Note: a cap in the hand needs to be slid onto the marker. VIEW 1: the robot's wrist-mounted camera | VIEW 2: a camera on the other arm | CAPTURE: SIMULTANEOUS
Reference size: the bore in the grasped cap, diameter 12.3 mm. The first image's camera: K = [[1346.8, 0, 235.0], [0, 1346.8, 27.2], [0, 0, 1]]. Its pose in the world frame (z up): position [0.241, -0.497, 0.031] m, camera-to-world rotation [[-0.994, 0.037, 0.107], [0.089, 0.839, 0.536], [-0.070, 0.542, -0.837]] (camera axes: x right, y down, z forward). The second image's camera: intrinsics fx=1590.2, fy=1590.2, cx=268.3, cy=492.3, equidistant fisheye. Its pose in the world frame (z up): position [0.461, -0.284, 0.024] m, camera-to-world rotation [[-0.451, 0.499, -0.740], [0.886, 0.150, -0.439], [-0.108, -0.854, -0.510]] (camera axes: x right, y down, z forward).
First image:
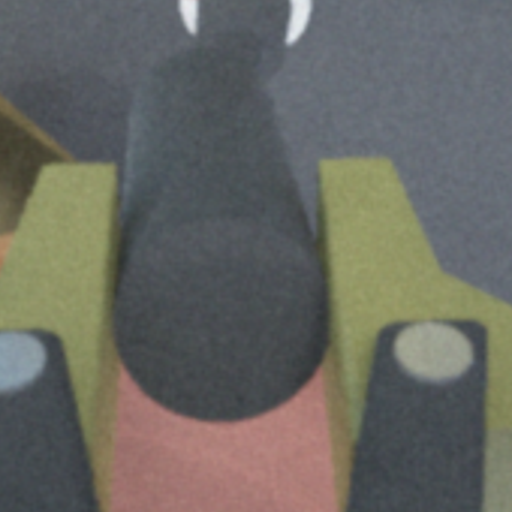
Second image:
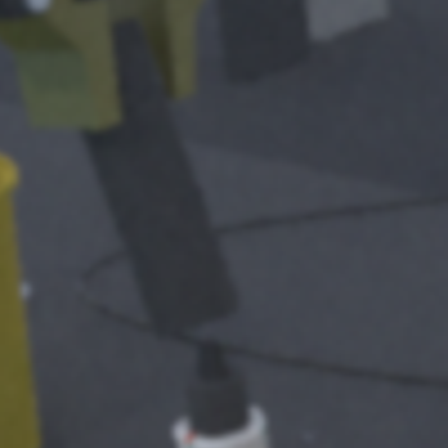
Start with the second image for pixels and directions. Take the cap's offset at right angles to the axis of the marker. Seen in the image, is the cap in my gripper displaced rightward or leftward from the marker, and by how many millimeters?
Leftward, 1.1 mm

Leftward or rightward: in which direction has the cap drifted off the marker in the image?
Leftward

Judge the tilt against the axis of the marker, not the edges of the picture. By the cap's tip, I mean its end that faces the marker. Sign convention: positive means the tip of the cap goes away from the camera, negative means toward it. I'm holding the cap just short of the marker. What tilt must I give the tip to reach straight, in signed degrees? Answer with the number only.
18.1

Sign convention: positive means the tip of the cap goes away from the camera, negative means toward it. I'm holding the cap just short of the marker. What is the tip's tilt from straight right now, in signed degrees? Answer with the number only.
-18.1

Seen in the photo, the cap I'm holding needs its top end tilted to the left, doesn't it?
No

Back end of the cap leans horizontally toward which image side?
Left

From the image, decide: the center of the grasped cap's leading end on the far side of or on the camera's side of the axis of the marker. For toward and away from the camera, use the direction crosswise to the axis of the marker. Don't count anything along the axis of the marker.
camera's side

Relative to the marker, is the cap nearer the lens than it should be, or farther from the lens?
Nearer

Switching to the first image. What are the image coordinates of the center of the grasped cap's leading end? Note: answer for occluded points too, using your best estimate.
(203, 118)

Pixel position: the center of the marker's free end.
(235, 81)

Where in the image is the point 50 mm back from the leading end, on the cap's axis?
(223, 321)

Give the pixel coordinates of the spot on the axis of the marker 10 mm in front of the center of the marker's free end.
(228, 137)

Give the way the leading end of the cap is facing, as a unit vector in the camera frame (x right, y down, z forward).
[-0.05, -0.22, 0.97]

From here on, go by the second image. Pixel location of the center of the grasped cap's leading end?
(198, 321)

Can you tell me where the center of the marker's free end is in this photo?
(208, 343)

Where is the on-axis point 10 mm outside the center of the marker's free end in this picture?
(201, 288)

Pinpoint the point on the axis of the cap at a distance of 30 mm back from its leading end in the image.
(136, 149)

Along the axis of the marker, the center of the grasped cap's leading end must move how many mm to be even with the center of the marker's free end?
5.6 mm

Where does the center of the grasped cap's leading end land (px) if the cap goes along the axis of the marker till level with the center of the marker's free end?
(203, 351)

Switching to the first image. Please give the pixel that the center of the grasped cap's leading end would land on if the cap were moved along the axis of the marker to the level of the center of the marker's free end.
(207, 87)

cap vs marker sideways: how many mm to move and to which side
2.9 mm, right
